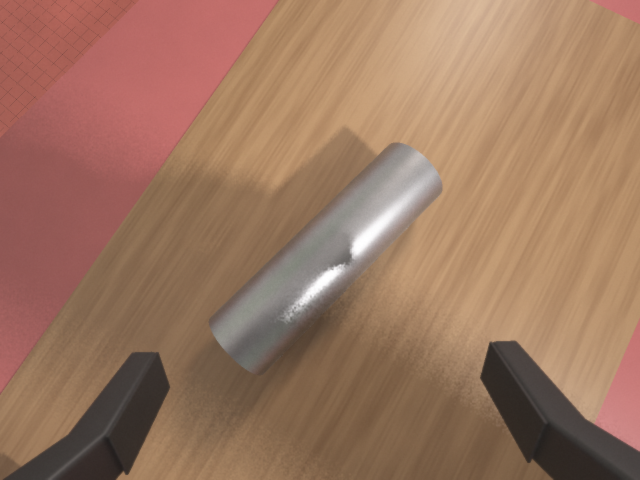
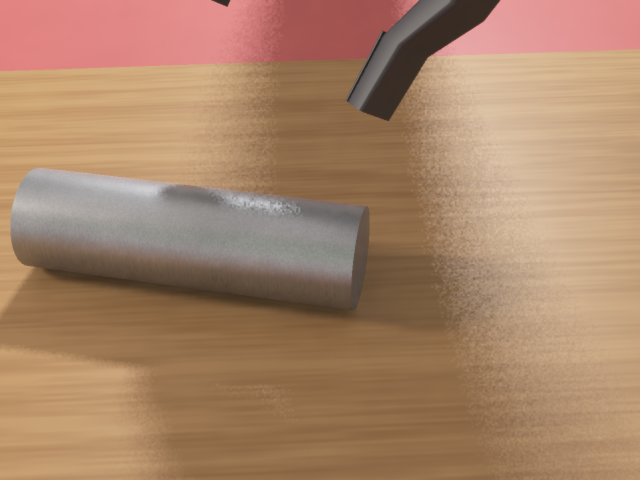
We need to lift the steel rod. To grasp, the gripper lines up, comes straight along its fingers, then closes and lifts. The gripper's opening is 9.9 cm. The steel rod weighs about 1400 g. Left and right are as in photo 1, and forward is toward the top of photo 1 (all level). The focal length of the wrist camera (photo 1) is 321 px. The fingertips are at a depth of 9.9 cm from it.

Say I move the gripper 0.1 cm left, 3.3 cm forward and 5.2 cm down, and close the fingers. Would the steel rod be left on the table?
Yes

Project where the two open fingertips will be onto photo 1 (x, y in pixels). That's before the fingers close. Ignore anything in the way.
[219, 273] and [422, 267]

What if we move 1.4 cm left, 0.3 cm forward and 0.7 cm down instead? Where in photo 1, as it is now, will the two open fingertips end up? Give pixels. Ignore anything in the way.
[135, 356] and [432, 347]
